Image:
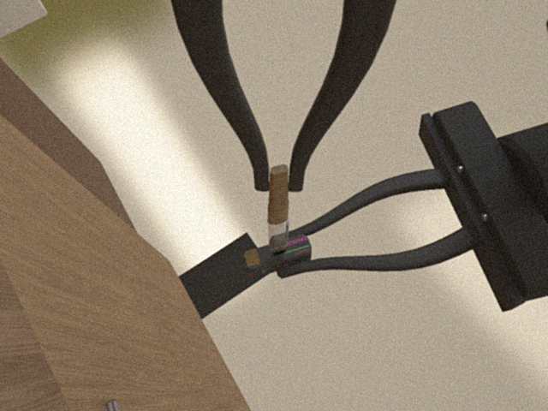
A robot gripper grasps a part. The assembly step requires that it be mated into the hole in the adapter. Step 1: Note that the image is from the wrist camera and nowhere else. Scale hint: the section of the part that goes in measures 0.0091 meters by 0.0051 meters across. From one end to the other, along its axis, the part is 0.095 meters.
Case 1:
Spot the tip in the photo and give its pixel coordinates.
[277, 248]
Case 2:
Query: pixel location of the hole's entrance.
[277, 250]
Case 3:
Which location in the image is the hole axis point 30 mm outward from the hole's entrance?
[274, 232]
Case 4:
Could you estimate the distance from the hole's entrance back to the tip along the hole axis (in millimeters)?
3.7
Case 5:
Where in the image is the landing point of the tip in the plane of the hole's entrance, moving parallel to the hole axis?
[277, 250]
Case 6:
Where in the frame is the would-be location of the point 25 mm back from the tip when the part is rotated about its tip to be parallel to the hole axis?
[274, 233]
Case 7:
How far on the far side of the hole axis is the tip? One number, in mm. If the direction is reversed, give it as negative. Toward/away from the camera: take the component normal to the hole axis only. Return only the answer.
0.0
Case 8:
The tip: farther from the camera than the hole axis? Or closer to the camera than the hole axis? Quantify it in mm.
0.0 mm
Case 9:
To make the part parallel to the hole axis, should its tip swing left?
no
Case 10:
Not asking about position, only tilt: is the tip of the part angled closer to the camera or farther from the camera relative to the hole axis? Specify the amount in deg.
0.9° farther
